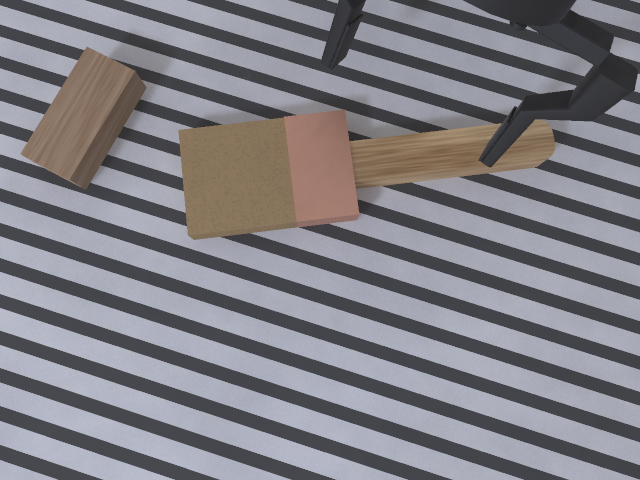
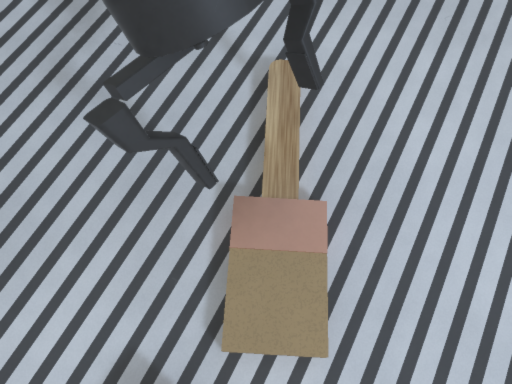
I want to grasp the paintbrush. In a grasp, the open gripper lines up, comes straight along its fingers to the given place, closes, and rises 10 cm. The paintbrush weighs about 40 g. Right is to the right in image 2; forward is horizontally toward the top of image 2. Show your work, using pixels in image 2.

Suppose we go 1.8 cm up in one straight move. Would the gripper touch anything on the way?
Path of the gripper's tip: (262, 130) to (263, 107)
Height above the table: 3.9 cm to 5.7 cm
Nothing is in the way.
Answer: No
